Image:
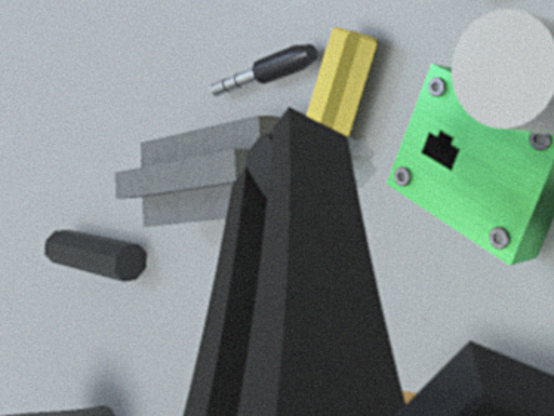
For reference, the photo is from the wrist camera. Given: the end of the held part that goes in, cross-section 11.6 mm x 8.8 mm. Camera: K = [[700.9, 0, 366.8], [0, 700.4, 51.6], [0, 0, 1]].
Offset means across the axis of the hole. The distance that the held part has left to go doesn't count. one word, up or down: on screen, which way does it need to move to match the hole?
up
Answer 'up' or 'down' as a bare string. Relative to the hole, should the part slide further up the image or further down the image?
up
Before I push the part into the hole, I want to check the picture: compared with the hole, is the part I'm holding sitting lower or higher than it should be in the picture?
lower
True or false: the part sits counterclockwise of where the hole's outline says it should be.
False.
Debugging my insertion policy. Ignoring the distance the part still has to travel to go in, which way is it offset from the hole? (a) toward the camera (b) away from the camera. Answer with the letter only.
b
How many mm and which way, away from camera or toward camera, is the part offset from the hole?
1.6 mm away from the camera.
